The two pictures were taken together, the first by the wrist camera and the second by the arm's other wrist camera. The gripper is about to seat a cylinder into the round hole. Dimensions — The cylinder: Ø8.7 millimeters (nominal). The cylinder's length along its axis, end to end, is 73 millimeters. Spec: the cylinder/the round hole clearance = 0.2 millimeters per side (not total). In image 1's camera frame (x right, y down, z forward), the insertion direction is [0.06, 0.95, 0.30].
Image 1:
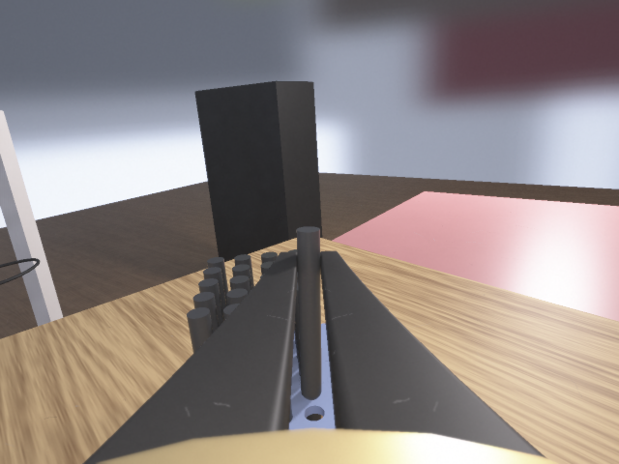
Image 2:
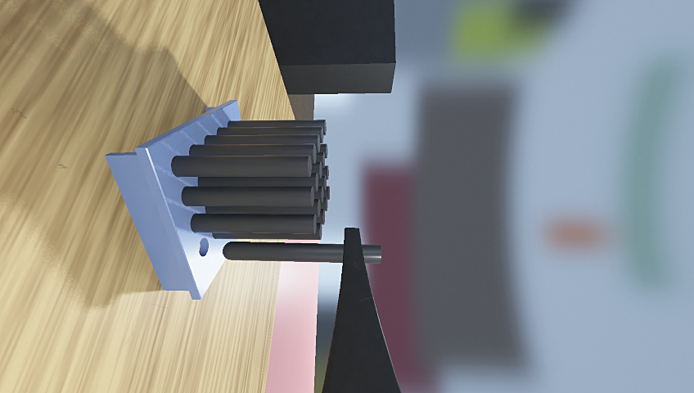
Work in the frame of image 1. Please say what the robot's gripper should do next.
Tilt the cylinder's rear end 3° left and 3° towards the camera, pivoting on its tip. Shift the cylinder 0.07 cm right and 0.34 cm away from the camera. Then guide it straight in.
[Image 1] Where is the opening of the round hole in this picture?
(314,413)
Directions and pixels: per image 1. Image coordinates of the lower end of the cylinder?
(311,397)
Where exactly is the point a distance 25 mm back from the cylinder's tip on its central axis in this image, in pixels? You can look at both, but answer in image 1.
(310,344)
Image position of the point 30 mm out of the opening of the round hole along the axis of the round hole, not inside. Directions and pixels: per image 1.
(309,354)
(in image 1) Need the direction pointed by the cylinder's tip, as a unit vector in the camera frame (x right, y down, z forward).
[0.02, 0.97, 0.26]
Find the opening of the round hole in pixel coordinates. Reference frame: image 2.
(203,247)
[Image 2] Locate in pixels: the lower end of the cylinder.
(223,250)
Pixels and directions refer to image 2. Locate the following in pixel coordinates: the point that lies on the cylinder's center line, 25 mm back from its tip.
(277,251)
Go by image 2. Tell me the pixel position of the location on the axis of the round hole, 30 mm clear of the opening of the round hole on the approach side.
(265,248)
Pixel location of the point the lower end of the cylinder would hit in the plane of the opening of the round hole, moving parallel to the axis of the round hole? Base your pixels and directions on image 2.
(199,250)
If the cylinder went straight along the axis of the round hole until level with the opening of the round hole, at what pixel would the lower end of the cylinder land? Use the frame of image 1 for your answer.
(313,419)
